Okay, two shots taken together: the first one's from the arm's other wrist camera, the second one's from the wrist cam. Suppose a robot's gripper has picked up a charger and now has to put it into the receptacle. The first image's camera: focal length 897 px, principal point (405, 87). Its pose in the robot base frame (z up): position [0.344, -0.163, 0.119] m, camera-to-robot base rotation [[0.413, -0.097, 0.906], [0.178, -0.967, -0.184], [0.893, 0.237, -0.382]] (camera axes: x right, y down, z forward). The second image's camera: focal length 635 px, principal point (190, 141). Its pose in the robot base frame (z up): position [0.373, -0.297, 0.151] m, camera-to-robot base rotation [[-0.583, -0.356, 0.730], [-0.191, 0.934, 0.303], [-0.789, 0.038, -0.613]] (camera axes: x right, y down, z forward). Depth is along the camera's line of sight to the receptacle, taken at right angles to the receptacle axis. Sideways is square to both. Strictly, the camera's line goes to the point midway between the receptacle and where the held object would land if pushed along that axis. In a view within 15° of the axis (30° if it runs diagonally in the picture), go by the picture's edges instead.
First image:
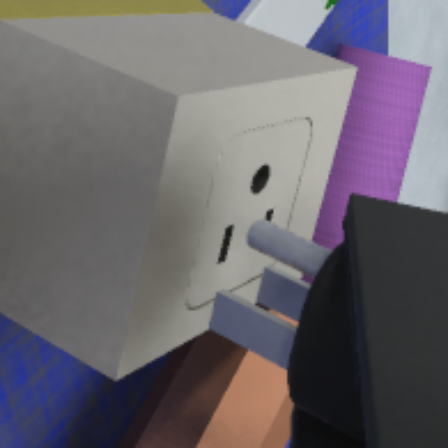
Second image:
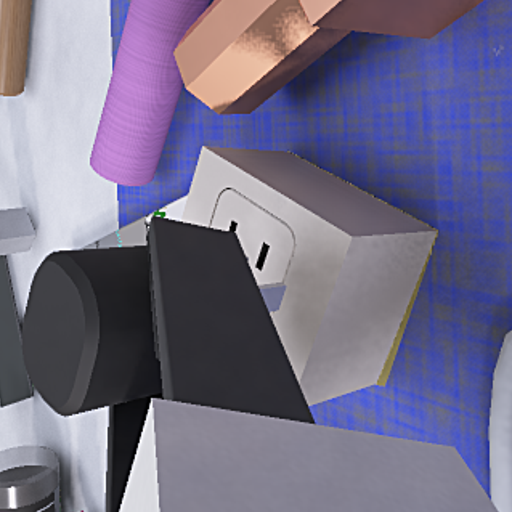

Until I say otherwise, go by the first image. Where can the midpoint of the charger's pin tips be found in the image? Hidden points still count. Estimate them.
(245, 265)
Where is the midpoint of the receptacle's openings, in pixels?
(253, 209)
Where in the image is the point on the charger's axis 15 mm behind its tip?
(326, 305)
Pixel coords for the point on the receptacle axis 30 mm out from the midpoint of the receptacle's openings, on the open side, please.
(398, 277)
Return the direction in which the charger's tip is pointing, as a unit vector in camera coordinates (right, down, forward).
[-0.87, -0.33, 0.36]
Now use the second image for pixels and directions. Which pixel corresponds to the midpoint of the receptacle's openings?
(240, 262)
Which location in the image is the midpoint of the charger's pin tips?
(256, 301)
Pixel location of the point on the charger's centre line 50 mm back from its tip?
(63, 331)
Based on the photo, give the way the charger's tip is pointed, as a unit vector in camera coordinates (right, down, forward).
[0.77, 0.05, 0.64]
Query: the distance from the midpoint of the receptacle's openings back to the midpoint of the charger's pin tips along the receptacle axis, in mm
11.3 mm
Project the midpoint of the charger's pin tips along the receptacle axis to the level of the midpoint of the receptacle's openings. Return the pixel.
(288, 296)
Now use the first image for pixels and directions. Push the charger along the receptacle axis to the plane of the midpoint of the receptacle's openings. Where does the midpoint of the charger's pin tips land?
(189, 237)
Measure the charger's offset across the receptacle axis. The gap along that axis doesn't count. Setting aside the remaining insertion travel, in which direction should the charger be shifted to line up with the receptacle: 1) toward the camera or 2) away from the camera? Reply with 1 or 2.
2
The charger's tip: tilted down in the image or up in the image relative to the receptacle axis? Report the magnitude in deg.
0°
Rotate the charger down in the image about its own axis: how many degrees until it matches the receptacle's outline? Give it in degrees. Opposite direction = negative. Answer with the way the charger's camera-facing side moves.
-1
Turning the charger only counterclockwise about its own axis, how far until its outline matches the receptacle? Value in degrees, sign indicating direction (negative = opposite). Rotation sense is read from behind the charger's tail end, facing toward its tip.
-1
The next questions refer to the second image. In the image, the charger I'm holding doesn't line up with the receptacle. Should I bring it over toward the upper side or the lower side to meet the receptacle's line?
upper
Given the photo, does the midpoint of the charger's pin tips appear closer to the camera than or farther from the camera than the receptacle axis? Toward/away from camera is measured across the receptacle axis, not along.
Closer
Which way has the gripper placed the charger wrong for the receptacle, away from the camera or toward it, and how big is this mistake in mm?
Toward the camera, 15.0 mm.
